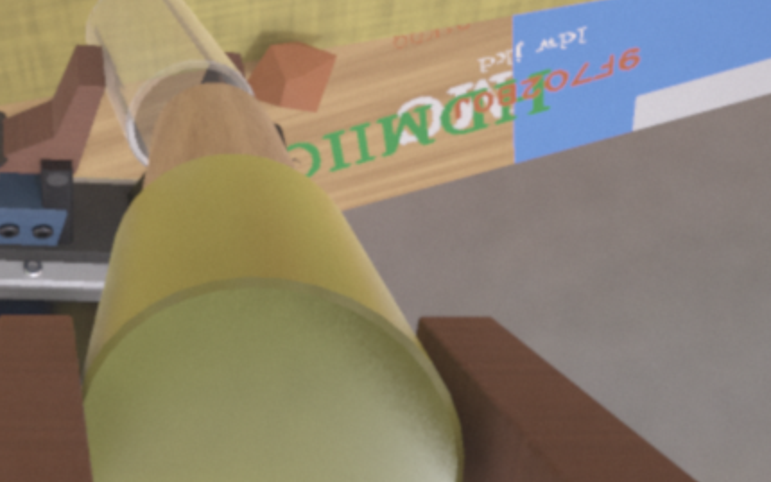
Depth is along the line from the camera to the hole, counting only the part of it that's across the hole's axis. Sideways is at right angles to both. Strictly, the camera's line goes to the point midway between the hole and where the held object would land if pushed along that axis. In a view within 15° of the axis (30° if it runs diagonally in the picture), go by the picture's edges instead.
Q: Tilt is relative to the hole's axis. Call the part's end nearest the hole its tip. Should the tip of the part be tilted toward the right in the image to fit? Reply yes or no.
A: no
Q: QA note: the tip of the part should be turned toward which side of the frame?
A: Left
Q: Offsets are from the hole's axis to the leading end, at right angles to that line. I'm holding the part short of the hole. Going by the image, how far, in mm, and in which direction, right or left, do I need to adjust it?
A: 1.4 mm, left
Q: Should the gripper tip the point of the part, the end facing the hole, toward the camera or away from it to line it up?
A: Toward the camera
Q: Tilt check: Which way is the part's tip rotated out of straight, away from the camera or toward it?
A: The tip is rotated 21.0° away from the camera.
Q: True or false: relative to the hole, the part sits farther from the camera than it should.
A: True
